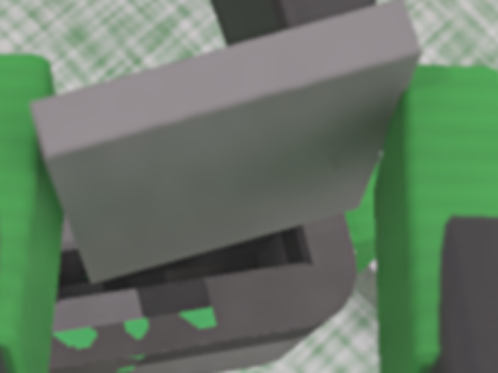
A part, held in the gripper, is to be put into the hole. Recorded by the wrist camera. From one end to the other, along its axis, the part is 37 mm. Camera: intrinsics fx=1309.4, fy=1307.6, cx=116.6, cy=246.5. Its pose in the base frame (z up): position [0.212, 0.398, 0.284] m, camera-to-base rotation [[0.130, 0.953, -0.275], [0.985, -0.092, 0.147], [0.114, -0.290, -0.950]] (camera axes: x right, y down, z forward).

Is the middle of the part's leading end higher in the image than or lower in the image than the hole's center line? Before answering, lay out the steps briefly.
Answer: Leading end at [218, 226], hole at [180, 255]
Gap along the axis ≈ 15.1 mm
Pushed straight in, it lands at [182, 273]
Its miss has a component of 17.8 px down in the image
Scale that way ≈ 9.2 px/mm
Offset = 17.8 / 9.2 = 1.9 mm
Final answer: Lower

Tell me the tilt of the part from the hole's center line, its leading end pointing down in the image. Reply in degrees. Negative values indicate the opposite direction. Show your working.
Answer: Leading end at [218, 226]
30 mm back along its center line: [223, 113]
If it were straight, that would be at [323, 89]
The difference has a component of 26.0 px down in the image
At about 12.92 px/mm, that's 26.0 / 12.92 = 2.0 mm
Its rear end leans asin(2.0 / 30) = 4° that way, so its leading end points up in the image
Final answer: -4

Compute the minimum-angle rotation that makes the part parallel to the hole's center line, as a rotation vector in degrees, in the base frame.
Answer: [-14, -2, 0]

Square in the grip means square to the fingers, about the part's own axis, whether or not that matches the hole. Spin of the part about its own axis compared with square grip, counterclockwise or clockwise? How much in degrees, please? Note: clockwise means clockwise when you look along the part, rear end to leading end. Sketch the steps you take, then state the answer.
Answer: Across its leading end, its midline runs from [85, 263] to [351, 188]
Square in the fingers, that would run from [81, 221] to [358, 231]
So it's rolled about 19° counterclockwise
Final answer: Counterclockwise, 19 degrees

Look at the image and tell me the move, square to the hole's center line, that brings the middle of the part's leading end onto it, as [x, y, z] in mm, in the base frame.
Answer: [-1.9, 0.1, 0.0]

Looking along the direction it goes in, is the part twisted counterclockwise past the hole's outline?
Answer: Yes.

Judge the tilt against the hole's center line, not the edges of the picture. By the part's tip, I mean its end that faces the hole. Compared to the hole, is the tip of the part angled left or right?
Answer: Right.

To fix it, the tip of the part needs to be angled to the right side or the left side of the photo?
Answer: It needs to be angled to the left side.
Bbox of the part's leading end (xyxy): [80, 168, 358, 284]
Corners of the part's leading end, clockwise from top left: [80, 243], [344, 168], [358, 208], [91, 284]
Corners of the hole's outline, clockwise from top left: [50, 250], [294, 214], [306, 260], [60, 298]
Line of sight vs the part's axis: 15 degrees
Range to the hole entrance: 13.6 cm
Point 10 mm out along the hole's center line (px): [203, 224]
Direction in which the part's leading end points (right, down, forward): [0.06, 0.25, 0.97]
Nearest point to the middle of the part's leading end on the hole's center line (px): [216, 206]
